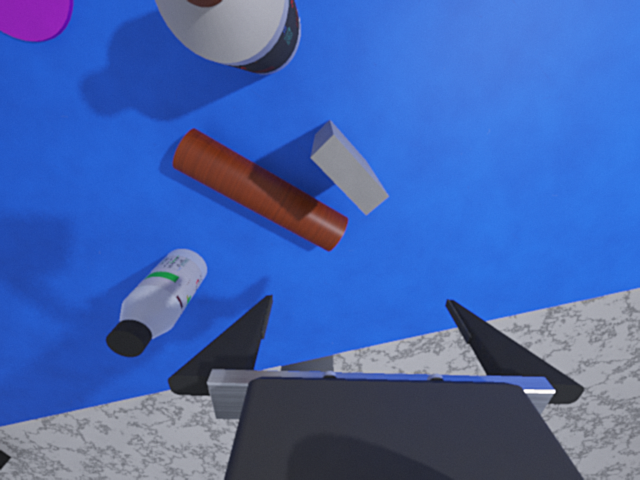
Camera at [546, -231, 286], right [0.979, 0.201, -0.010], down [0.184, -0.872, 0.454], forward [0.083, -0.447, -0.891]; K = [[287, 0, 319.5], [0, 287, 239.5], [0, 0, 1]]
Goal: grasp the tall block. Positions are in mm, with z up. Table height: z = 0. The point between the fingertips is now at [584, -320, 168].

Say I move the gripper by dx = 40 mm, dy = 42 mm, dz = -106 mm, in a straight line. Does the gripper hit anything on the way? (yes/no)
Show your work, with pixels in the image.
Path of the gripper's tip: [359, 300] to [407, 181]
Height above the table: 168 mm to 61 mm
After 112 mm, a finger hits the tall block at [350, 193].
Answer: yes

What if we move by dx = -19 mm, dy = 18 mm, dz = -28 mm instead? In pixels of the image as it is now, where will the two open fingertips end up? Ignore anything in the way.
[252, 235] and [408, 239]

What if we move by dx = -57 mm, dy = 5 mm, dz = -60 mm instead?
[204, 222] and [335, 225]

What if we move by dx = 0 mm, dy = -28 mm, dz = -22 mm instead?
[272, 311] and [414, 314]

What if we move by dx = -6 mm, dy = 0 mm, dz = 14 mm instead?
[255, 314] and [444, 319]
